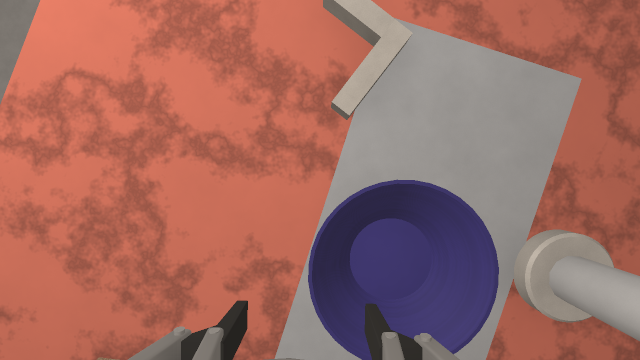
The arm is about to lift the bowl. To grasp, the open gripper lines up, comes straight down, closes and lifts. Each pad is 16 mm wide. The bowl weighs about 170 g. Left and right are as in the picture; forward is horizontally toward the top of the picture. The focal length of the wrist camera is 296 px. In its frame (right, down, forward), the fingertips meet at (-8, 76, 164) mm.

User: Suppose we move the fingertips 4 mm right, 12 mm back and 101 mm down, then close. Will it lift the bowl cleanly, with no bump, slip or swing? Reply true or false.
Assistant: false

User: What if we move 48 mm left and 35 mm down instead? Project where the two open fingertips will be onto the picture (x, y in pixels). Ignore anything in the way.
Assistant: (189, 290) and (285, 292)

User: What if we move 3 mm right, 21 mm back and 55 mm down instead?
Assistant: (269, 307) and (357, 309)

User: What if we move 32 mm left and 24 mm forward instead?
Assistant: (189, 272) and (306, 274)

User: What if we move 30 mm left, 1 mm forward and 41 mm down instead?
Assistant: (219, 284) and (313, 287)
